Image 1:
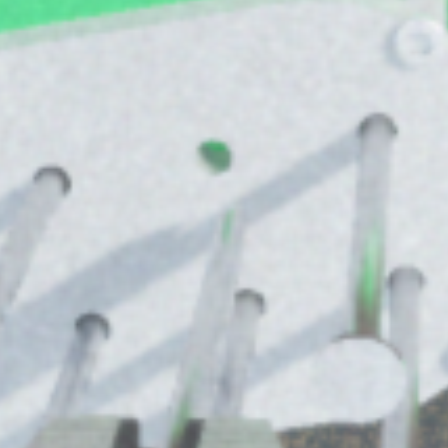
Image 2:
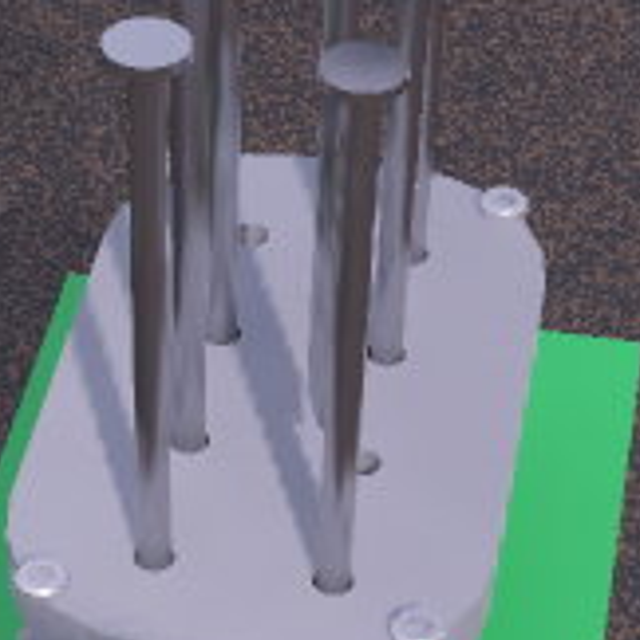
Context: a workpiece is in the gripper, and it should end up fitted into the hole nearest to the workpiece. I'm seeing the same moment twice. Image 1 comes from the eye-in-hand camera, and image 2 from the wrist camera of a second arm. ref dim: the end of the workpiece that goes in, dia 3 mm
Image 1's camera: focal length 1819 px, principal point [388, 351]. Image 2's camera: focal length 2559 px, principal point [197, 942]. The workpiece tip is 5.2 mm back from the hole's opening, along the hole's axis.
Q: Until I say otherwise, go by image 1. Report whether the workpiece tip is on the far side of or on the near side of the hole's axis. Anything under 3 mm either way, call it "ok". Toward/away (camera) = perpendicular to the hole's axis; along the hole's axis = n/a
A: ok
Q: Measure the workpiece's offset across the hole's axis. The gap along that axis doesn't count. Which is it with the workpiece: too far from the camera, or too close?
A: Too far from the camera, 2 mm.
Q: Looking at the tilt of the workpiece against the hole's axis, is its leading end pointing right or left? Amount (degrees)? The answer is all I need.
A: 0°
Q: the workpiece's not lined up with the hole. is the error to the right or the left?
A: to the right
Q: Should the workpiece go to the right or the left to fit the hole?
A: It should go to the left.
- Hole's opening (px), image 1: [213, 157]
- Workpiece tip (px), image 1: [238, 207]
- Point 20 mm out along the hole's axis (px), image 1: [188, 240]
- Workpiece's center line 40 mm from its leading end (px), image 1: [188, 412]
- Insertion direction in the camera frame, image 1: [0.02, -0.45, 0.89]
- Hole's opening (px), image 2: [360, 462]
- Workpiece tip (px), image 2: [321, 429]
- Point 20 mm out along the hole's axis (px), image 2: [373, 283]
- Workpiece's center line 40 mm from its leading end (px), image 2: [342, 28]
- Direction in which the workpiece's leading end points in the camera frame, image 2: [0.00, 0.62, 0.78]
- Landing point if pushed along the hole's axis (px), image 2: [319, 473]
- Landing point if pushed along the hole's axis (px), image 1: [243, 187]
